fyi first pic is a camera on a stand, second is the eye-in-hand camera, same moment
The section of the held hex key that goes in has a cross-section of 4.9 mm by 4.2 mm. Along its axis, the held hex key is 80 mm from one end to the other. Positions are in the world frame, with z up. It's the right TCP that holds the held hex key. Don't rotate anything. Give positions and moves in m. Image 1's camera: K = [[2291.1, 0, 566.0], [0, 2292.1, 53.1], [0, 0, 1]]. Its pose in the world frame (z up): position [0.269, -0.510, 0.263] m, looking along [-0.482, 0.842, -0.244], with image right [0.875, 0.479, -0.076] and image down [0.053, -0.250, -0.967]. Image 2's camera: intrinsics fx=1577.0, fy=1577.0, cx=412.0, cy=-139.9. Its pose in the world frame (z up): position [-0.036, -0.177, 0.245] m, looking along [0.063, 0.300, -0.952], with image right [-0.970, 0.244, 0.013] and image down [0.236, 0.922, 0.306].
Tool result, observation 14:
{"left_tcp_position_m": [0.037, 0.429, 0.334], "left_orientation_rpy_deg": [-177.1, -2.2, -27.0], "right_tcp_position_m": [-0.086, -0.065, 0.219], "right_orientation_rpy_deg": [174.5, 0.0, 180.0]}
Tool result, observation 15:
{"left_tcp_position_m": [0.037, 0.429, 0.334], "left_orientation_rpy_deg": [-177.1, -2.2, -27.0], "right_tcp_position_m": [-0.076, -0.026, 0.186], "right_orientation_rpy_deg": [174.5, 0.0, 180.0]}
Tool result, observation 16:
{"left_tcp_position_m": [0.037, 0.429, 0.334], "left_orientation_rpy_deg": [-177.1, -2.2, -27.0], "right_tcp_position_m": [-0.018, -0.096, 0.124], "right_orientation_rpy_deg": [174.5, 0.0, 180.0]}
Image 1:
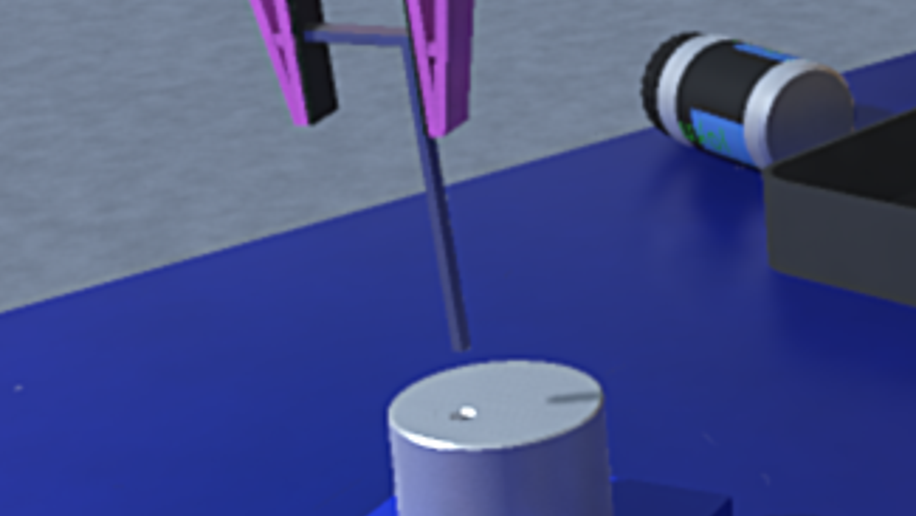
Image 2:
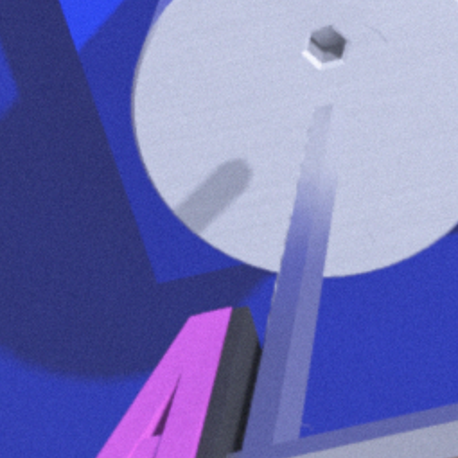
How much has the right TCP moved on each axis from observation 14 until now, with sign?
[0.068, -0.031, -0.095]
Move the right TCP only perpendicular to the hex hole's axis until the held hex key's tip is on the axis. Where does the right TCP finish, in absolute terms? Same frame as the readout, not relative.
[-0.018, -0.099, 0.124]
